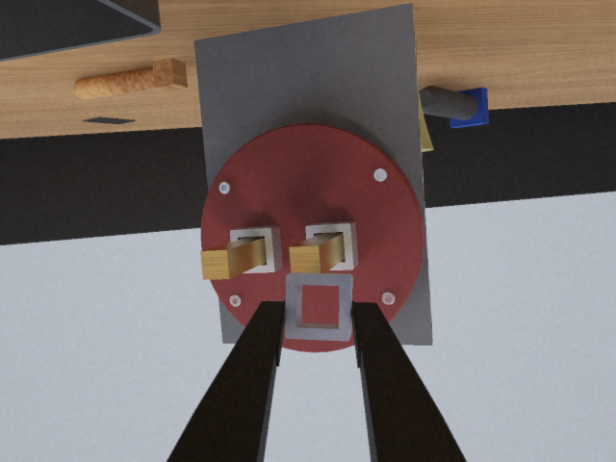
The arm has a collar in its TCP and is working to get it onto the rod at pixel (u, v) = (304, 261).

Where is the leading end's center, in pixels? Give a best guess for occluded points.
[321, 303]
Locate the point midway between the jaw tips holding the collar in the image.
[318, 307]
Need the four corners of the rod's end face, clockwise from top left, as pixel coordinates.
[289, 247], [318, 245], [321, 276], [291, 277]
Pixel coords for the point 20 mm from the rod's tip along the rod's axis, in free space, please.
[288, 271]
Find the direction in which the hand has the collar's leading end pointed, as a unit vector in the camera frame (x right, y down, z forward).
[0.13, 0.06, 0.99]
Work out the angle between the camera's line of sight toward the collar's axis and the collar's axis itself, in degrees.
7.8°
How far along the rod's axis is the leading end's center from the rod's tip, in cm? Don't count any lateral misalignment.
1.6 cm
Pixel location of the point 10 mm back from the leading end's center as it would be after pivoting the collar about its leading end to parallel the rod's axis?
[314, 311]
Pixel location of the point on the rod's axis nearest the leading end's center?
[291, 269]
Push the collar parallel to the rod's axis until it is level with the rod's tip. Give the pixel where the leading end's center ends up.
[332, 293]
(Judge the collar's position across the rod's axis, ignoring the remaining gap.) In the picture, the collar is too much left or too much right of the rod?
Too much right
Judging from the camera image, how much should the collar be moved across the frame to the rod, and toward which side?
11 mm toward the left
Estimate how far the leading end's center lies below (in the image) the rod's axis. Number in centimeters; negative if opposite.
1.1
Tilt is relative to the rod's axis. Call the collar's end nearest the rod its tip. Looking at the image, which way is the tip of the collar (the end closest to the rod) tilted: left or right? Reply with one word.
left
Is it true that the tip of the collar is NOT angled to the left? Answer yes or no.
no
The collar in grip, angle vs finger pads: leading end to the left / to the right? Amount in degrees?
Right, 6.4°
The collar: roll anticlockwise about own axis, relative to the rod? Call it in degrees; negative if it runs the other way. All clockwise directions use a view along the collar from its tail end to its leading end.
-4.0
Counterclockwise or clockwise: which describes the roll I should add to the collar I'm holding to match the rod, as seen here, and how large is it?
Counterclockwise, 4.0°.
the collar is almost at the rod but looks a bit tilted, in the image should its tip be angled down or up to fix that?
its tip should be angled up.
